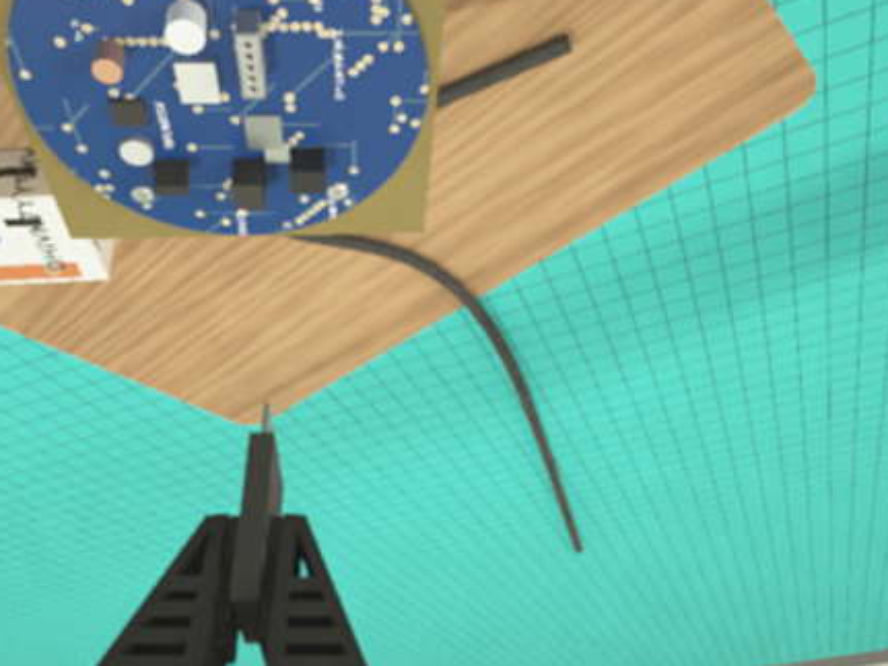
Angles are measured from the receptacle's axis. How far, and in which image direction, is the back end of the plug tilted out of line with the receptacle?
4° to the left
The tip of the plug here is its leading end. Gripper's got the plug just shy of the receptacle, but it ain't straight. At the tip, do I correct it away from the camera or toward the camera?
Toward
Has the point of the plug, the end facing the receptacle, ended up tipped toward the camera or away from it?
Away from it
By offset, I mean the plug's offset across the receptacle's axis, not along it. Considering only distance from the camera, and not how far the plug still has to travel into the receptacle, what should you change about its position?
Move it farther from the camera
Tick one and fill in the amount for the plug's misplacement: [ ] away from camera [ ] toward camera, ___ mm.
Toward camera, 1.7 mm
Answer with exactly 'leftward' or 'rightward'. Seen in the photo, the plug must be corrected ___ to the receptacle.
leftward
